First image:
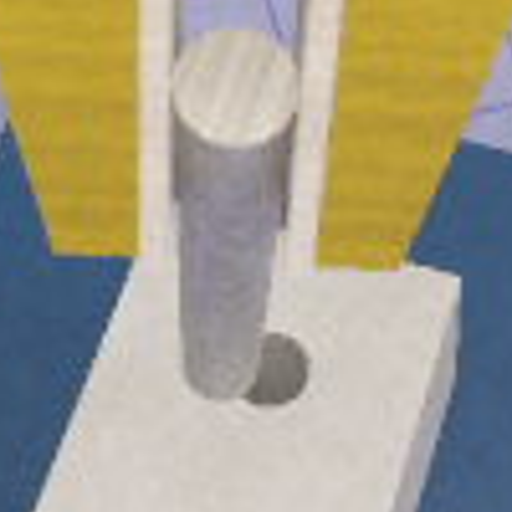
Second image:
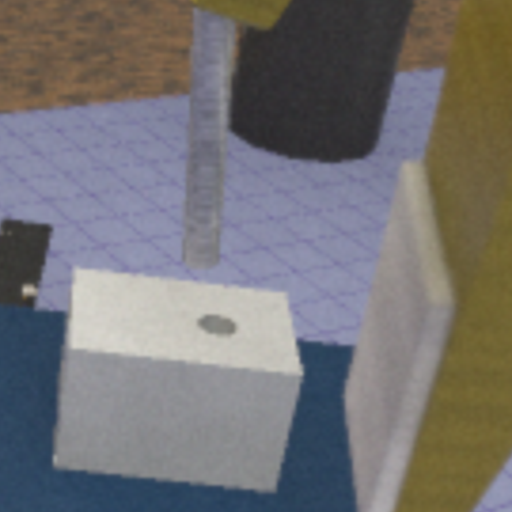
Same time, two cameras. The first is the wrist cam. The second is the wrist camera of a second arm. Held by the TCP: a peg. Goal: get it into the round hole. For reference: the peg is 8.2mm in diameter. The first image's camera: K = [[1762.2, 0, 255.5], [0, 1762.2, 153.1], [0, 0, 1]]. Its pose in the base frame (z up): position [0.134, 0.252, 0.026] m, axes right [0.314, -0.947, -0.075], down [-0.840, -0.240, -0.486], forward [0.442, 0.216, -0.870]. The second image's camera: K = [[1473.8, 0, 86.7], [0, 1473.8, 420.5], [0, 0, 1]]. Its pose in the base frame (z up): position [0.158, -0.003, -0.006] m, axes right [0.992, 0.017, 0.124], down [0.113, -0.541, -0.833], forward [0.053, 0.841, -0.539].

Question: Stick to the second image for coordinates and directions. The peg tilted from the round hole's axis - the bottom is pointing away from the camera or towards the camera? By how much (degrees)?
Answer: away, 10 degrees
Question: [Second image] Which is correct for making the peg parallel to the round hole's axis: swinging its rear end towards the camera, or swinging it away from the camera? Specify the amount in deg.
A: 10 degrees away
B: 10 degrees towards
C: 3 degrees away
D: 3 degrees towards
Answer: A
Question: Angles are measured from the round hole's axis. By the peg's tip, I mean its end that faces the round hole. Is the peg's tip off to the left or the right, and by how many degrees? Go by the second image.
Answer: The right, 6°
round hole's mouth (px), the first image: (270, 369)
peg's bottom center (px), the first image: (220, 363)
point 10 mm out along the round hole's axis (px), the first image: (263, 335)
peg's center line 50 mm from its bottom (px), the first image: (228, 222)
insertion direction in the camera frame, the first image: [0.08, 0.49, 0.87]
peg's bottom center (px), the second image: (200, 259)
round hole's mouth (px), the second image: (217, 325)
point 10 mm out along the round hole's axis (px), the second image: (225, 285)
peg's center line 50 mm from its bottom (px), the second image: (212, 51)
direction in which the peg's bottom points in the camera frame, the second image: [0.00, 0.75, 0.66]
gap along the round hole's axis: 14.5 mm
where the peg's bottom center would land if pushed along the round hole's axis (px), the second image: (189, 316)
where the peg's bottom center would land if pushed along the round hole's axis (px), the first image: (232, 413)
